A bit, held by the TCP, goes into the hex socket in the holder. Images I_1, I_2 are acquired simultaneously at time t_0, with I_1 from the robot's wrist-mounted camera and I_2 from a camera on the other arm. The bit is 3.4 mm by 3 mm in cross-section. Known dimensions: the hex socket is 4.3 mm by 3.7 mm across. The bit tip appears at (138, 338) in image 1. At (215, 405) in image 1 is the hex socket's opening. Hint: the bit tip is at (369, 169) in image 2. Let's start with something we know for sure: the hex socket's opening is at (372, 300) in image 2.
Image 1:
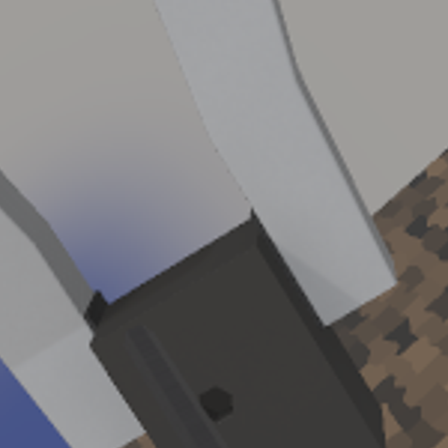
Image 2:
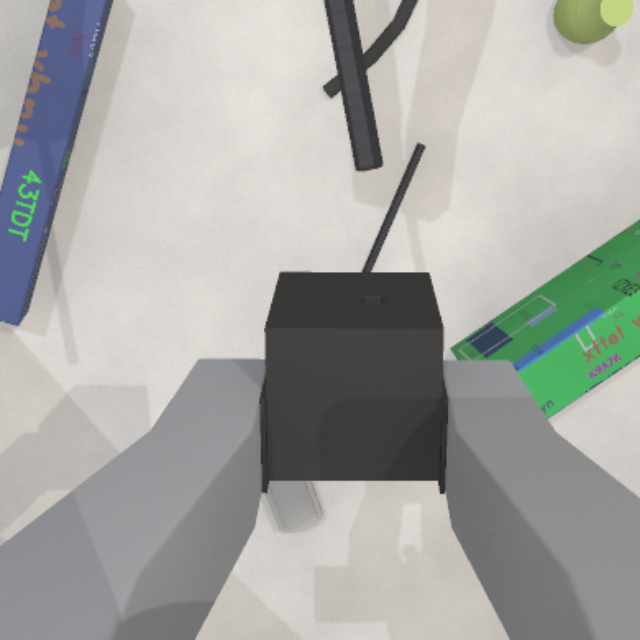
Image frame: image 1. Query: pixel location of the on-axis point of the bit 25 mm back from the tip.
(193, 427)

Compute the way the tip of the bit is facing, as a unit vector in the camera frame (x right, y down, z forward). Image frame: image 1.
[-0.29, -0.44, 0.85]

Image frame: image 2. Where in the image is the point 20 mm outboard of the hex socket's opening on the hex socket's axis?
(374, 151)

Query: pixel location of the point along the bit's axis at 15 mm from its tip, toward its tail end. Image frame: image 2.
(346, 40)

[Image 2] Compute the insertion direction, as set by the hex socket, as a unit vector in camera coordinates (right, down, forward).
[-0.01, 0.94, 0.34]

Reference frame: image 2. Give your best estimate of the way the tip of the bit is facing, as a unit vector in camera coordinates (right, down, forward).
[0.19, 0.98, 0.11]

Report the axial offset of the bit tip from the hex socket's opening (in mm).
19.9 mm

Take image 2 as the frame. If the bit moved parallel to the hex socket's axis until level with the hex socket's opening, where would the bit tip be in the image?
(368, 331)

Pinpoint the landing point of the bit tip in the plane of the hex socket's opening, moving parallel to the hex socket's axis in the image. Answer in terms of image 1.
(153, 296)

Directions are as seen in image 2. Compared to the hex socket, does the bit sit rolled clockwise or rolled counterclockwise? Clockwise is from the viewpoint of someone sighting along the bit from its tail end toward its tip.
clockwise

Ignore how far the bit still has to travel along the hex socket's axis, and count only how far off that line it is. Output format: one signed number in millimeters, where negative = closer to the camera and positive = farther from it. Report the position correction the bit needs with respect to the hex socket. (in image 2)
14.4

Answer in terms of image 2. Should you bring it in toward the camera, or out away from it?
Out away from it

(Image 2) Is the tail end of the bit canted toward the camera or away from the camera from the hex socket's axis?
away

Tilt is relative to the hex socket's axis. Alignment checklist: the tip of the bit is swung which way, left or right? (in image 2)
right

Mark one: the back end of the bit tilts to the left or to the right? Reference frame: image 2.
left
